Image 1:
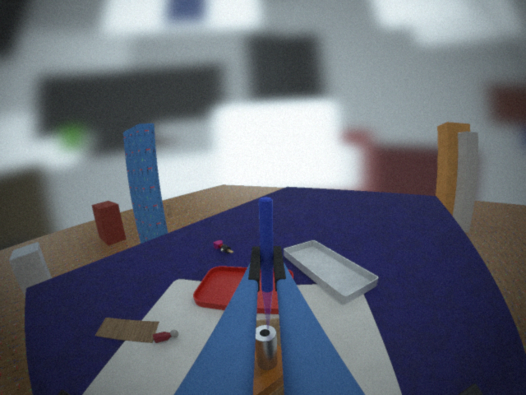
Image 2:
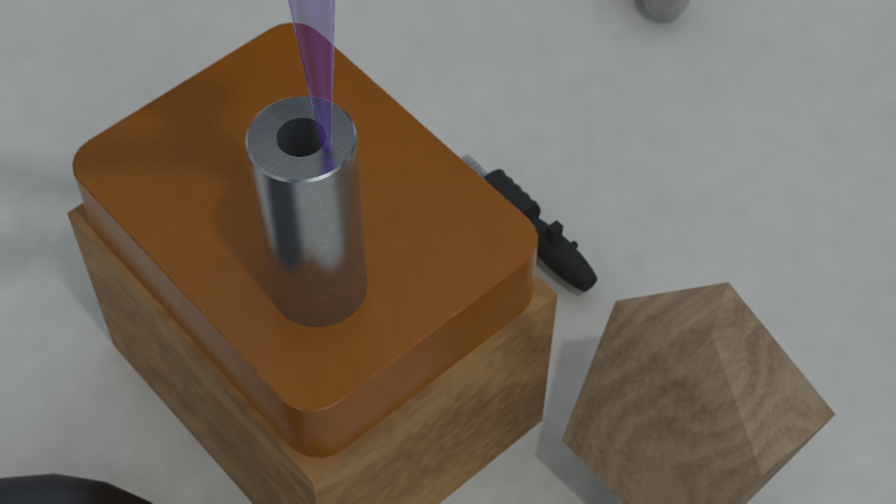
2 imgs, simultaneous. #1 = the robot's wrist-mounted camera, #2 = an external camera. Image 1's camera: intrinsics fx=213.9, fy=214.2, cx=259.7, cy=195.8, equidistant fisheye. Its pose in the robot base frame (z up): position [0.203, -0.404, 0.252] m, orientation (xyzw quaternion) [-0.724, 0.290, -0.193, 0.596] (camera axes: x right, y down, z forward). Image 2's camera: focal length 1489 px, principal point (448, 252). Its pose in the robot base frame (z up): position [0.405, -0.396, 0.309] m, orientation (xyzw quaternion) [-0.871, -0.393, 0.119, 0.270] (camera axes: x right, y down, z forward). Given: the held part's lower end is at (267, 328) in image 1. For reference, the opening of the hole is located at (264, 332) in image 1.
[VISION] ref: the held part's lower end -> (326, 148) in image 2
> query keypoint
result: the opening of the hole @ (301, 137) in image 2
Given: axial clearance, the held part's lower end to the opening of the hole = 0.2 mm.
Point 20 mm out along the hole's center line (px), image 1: (263, 315)
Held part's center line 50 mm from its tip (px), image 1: (267, 279)
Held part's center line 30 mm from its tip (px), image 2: (314, 26)
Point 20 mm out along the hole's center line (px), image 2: (291, 55)
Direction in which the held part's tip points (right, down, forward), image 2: [-0.01, 0.53, 0.85]
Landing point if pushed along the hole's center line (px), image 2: (326, 149)
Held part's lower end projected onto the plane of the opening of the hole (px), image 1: (267, 328)
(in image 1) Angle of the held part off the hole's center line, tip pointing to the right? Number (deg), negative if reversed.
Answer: -2
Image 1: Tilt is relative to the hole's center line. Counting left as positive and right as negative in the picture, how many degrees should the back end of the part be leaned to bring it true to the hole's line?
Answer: 2°
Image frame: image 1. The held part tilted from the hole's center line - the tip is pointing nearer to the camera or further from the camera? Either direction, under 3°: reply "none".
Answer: none
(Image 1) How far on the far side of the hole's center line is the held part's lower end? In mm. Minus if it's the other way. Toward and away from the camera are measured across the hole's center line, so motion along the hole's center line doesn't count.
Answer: +4.2
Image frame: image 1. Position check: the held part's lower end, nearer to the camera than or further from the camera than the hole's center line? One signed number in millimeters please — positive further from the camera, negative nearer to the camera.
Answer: +4.2
